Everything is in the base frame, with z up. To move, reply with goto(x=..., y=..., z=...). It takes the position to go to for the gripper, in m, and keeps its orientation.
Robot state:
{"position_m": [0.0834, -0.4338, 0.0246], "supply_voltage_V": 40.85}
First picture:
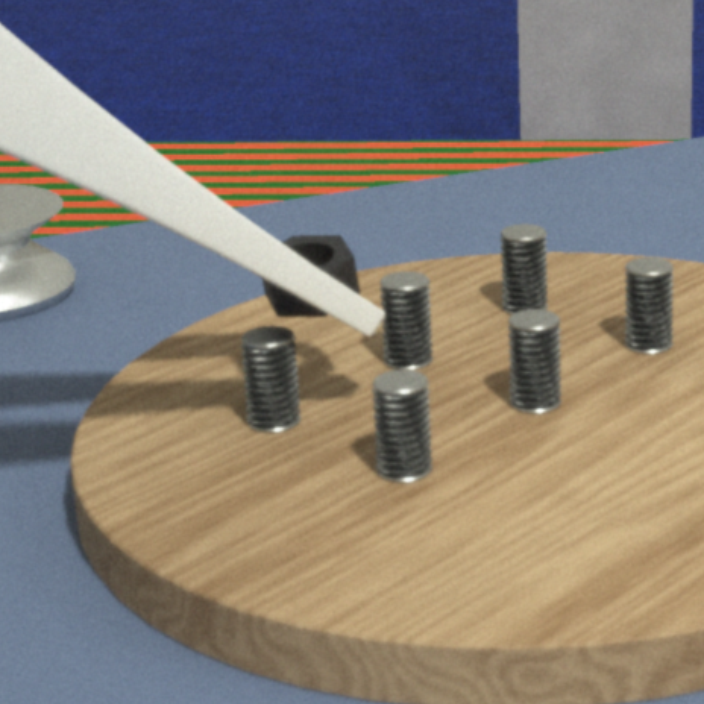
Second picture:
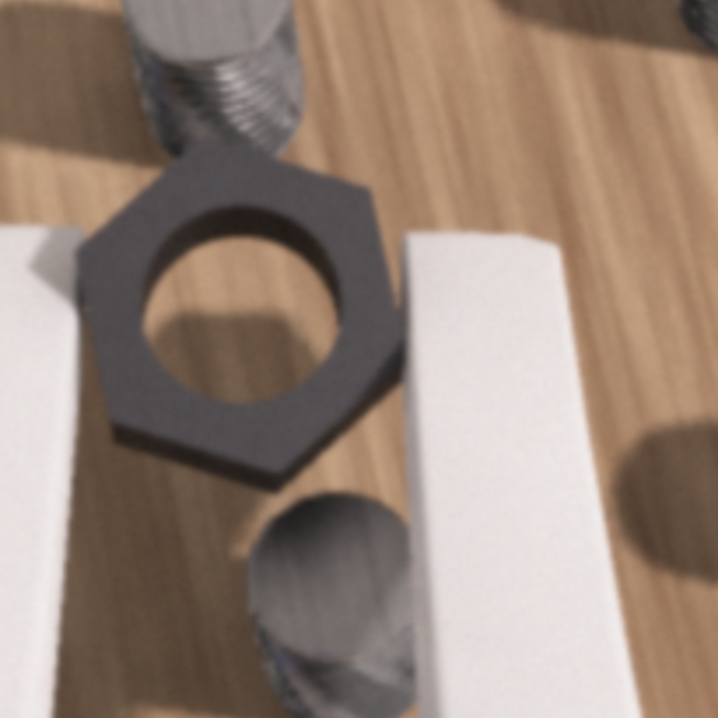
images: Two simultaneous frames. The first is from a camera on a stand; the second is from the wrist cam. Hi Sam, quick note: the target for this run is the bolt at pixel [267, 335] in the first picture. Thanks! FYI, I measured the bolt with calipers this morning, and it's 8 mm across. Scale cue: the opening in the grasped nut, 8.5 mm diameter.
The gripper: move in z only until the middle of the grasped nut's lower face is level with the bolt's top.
goto(x=0.0834, y=-0.4338, z=0.0222)

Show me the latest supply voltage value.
40.85 V
